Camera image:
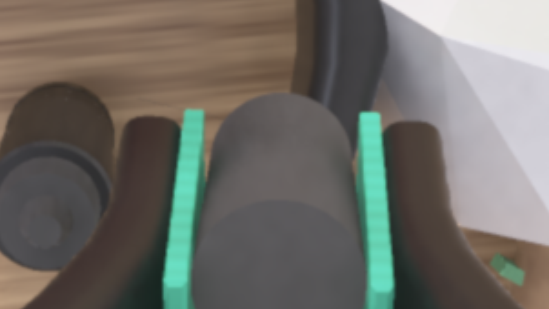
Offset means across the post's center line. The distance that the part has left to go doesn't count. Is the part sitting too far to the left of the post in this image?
No
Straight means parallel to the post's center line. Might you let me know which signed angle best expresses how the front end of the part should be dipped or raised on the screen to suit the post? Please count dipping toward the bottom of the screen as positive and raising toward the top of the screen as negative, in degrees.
+7°
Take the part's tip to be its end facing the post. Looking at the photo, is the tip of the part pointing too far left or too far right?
It's pointing too far right.
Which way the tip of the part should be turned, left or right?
It should be turned to the left.
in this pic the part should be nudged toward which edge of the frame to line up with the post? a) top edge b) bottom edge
b
